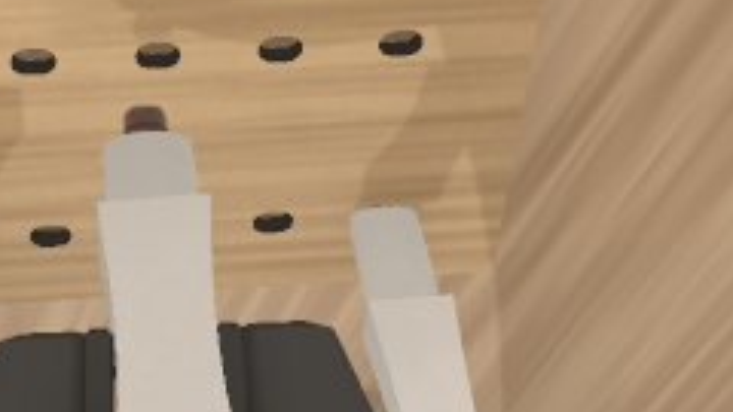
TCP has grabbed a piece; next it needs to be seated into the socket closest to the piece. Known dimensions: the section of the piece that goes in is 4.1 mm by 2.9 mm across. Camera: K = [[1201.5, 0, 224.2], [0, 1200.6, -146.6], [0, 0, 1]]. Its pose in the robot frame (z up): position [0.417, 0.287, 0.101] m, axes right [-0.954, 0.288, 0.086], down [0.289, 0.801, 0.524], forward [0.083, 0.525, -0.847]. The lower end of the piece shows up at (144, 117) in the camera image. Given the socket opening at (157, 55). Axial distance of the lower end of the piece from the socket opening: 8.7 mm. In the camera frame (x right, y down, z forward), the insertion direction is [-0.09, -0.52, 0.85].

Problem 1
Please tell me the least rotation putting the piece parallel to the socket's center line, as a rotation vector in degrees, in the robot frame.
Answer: [-15, 6, 0]
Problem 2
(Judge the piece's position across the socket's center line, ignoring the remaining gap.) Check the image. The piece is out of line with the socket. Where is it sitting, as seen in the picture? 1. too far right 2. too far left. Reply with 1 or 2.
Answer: 2
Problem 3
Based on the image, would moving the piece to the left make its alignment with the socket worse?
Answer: Yes
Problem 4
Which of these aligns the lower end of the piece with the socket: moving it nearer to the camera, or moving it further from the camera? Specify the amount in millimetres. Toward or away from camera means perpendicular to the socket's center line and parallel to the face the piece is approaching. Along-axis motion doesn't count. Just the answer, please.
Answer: 0.0 mm
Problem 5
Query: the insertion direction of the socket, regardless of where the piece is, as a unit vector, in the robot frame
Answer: [0.00, 0.00, -1.00]
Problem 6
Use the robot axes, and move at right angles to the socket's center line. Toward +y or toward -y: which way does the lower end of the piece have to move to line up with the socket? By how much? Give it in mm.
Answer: +y, 0.5 mm
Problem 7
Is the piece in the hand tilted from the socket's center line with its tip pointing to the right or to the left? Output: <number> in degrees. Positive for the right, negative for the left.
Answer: -2
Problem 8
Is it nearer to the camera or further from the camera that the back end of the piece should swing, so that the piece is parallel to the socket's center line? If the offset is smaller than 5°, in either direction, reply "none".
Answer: Further
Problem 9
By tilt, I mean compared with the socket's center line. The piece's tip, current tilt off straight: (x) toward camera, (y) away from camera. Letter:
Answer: y
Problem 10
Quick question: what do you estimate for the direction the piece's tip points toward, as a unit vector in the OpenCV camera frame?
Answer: [-0.11, -0.27, 0.96]
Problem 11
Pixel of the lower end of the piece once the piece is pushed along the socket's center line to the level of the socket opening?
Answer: (141, 56)
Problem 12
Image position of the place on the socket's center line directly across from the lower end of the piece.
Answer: (161, 117)
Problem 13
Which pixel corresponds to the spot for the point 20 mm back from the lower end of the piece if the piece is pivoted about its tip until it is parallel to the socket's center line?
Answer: (151, 293)
